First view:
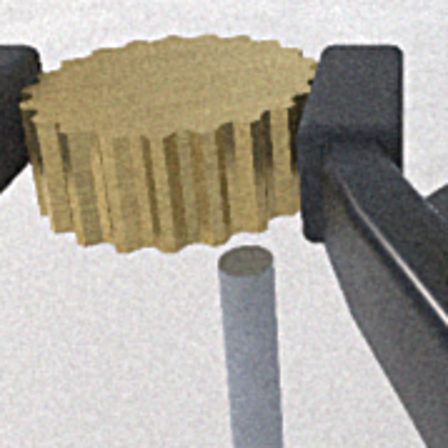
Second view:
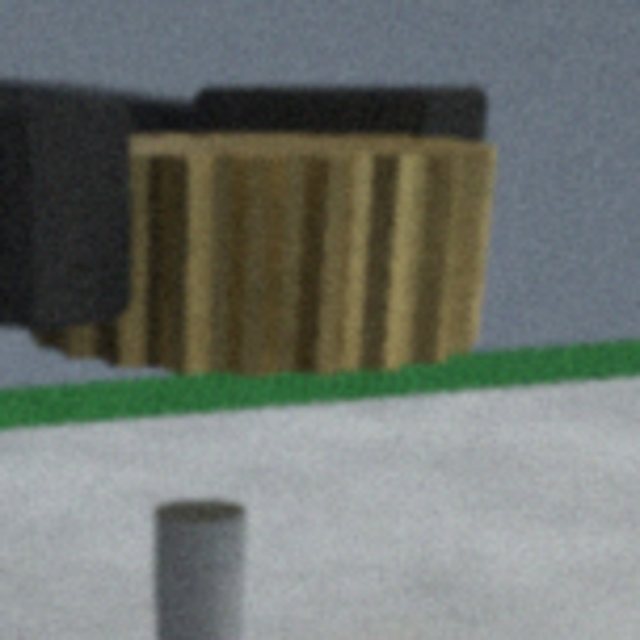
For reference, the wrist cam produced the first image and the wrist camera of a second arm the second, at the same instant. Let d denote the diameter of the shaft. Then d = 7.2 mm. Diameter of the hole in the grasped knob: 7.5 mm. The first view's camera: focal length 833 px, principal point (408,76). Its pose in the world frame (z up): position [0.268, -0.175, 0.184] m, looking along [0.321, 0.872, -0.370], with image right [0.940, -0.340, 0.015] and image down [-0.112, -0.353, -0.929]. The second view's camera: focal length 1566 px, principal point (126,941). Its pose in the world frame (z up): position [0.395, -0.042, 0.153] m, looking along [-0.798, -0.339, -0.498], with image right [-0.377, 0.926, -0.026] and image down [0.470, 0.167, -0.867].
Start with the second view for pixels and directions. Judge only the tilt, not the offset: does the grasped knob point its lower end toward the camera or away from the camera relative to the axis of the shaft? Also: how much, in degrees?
0°

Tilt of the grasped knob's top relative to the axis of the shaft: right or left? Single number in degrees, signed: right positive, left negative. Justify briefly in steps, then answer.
Lower end at (251,337)
10 mm back along its center line: (256,193)
If it were straight, that would be at (253,193)
The difference has a component of 3.3 px right
At about 13.69 px/mm, that's 3.3 / 13.69 = 0.2 mm
Its top leans asin(0.2 / 10) = 1° that way, so its lower end points left
Final answer: 1

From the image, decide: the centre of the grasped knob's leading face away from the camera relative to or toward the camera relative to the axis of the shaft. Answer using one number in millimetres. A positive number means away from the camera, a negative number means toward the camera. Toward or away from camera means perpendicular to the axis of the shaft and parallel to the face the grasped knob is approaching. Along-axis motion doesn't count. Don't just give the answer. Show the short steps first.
The second view: lower end at (251,337), shaft at (199,510)
The first view: lower end at (187,178), shaft at (245,260)
Let g be the gap along the axis, d the offset away from the second view's camera, and s the offset to the right in the second view
s ≈ 3.9 mm
In the second view it looks 12.8 mm out along the axis: 0.97 g + 0.25 d = 12.8
In the first view it looks -6.3 mm across the axis (right is positive): -0.9 d - 0.44 s = -6.3
Solving: g = 11.9 mm, d = 5.1 mm
Final answer: 5.1
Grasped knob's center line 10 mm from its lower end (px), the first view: (179,103)
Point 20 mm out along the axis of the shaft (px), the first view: (236,119)
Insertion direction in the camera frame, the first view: [-0.02, 0.93, 0.37]
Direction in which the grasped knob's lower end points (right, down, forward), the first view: [0.00, 0.93, 0.36]
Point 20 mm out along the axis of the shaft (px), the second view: (198,230)
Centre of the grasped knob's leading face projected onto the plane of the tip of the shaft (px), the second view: (249,493)
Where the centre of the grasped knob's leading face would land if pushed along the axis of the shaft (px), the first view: (195,260)
